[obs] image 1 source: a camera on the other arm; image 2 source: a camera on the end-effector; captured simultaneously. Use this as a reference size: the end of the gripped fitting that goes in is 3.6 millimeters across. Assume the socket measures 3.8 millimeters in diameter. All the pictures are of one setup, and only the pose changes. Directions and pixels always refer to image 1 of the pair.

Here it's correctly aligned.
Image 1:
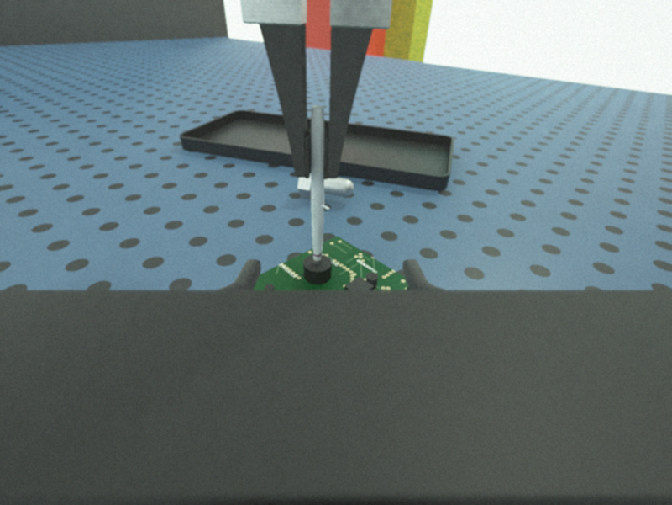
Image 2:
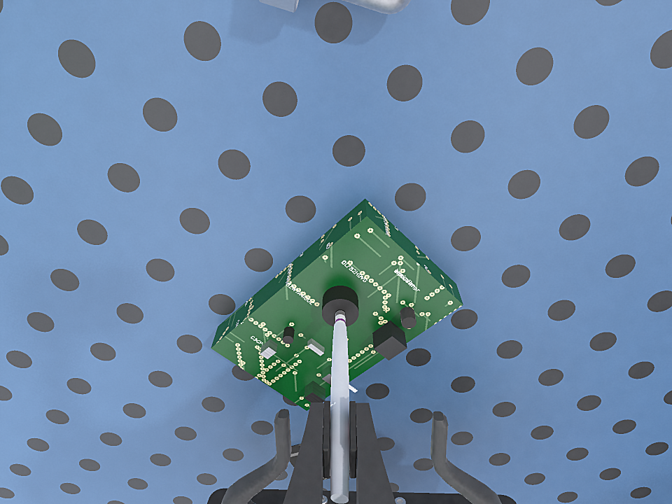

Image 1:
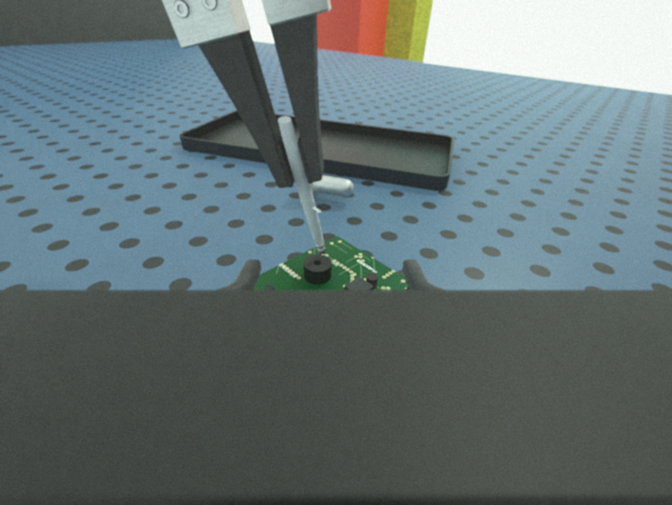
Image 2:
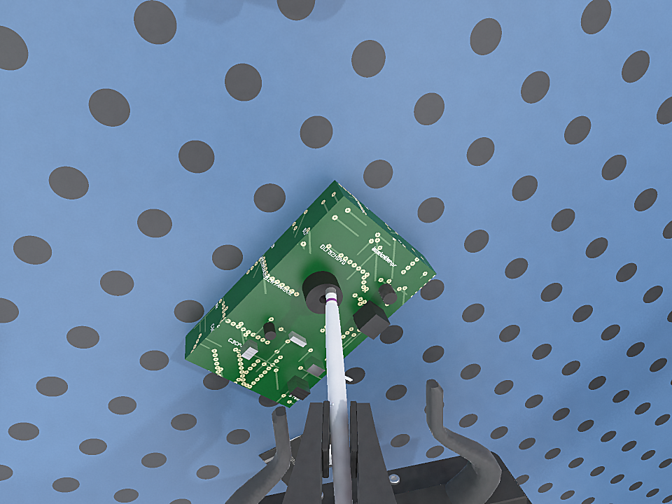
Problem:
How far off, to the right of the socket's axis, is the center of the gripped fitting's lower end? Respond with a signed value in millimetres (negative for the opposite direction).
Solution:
2.1

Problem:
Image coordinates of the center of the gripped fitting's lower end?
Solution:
[322, 251]

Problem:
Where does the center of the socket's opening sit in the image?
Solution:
[317, 262]

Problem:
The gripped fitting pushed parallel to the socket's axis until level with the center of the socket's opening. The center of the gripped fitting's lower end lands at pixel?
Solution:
[322, 255]

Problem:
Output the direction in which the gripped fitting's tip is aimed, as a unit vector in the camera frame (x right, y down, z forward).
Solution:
[0.14, 0.61, 0.78]

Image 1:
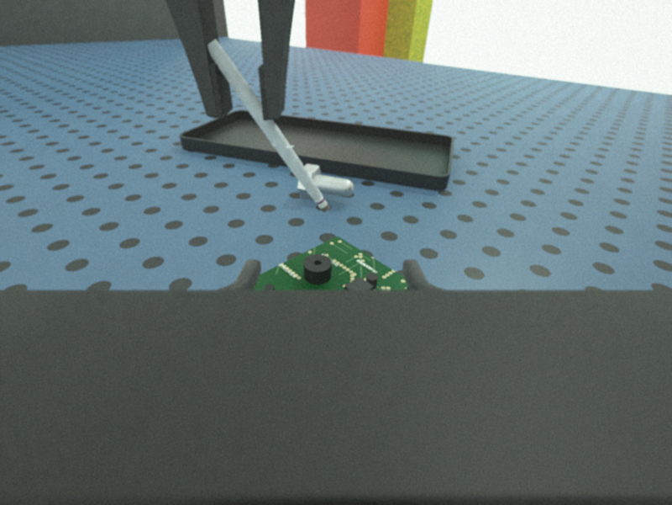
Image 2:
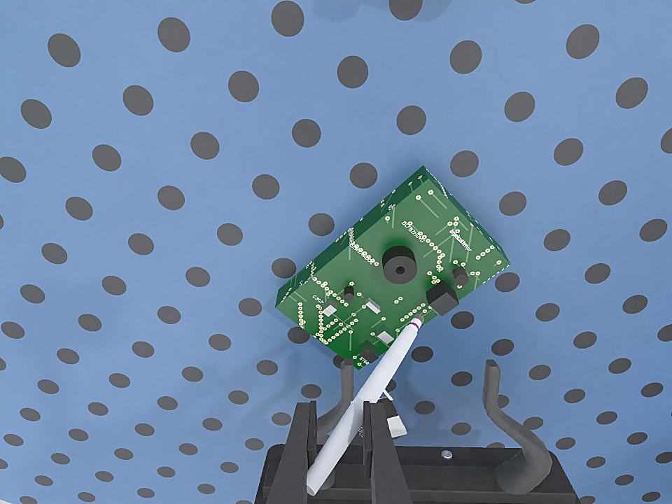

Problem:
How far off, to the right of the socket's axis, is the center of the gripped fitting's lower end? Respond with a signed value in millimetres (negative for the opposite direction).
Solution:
3.6

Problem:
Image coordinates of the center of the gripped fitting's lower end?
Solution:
[326, 209]

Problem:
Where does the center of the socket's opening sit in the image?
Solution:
[317, 262]

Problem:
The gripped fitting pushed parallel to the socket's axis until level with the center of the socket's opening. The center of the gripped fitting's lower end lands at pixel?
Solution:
[325, 263]

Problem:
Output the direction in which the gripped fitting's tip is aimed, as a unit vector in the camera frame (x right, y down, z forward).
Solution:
[0.49, 0.65, 0.58]

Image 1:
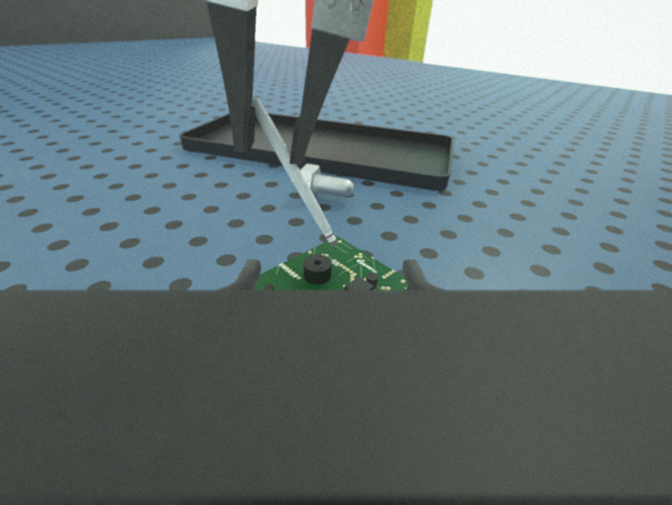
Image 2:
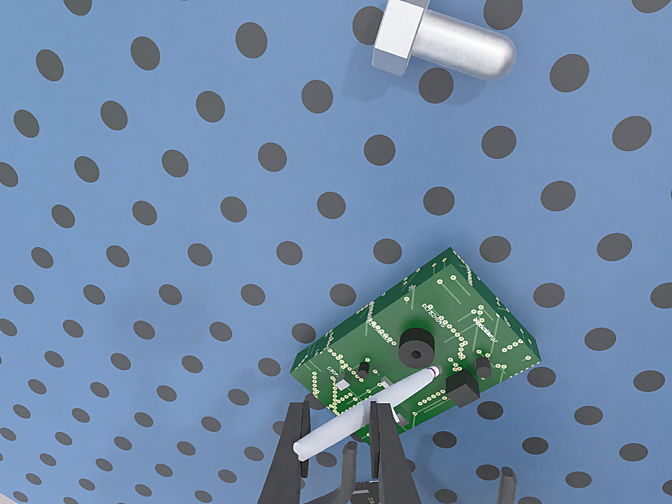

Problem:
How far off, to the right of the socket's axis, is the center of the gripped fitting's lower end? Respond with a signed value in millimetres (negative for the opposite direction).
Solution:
7.8

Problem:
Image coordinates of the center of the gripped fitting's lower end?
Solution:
[334, 244]

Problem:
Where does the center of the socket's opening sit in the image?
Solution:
[317, 262]

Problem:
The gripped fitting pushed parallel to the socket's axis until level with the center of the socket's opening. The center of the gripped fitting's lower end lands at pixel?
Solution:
[334, 260]

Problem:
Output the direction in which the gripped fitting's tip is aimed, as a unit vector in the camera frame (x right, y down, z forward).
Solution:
[0.47, 0.83, 0.29]
